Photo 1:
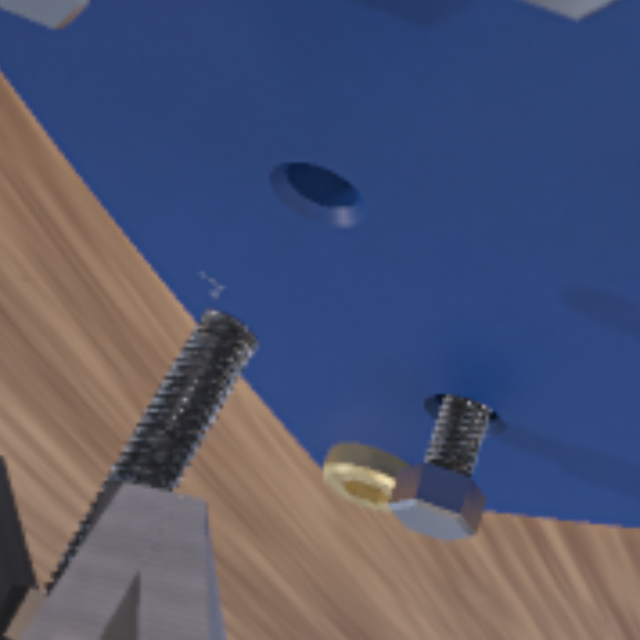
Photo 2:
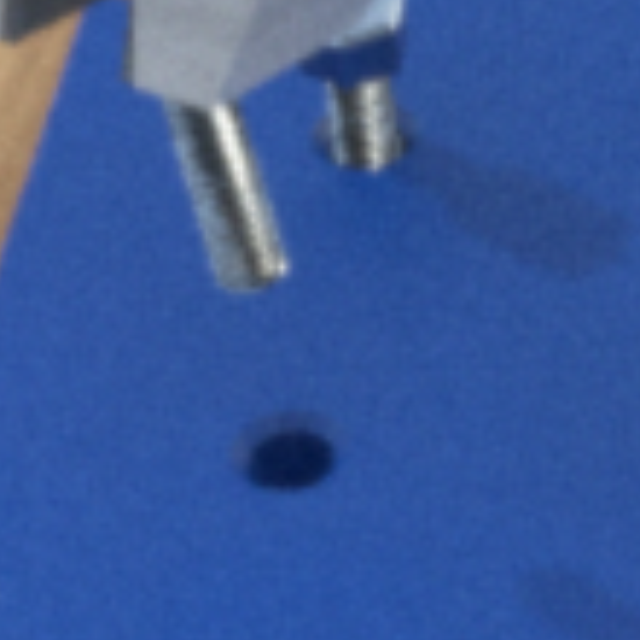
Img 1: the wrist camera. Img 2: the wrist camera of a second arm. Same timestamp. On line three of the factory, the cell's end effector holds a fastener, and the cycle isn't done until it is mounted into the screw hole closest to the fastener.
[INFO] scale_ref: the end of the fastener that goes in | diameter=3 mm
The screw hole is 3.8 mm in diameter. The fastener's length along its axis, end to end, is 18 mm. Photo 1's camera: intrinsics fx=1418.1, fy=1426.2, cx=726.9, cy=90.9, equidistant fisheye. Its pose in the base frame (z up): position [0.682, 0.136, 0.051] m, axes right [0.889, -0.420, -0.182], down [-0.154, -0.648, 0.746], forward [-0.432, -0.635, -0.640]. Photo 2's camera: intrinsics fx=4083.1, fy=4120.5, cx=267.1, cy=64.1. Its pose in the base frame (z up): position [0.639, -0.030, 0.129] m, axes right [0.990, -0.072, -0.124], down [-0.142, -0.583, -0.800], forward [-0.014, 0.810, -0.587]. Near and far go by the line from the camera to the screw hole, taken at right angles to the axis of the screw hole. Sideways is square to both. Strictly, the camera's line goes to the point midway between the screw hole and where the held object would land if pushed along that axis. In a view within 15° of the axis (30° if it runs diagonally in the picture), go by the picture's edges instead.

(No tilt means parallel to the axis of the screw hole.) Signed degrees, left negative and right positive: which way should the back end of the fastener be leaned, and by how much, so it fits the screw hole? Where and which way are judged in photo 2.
+6°
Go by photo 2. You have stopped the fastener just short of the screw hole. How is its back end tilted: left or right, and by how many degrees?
Left, 6°
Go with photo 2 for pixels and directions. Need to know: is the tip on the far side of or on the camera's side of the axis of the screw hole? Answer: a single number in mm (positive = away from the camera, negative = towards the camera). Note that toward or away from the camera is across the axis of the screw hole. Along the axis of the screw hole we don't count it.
+1.3
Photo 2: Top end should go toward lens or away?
toward
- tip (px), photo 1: (231, 327)
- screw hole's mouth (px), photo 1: (317, 195)
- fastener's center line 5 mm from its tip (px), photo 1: (178, 418)
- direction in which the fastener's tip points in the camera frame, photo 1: [0.31, -0.71, 0.63]
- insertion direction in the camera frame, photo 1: [0.18, -0.75, 0.64]
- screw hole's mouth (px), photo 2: (289, 450)
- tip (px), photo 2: (252, 273)
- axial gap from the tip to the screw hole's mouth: 8.5 mm
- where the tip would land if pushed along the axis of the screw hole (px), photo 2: (278, 430)
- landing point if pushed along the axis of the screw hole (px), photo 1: (296, 179)
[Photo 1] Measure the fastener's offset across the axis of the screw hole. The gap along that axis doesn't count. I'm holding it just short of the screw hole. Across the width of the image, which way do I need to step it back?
To the right.
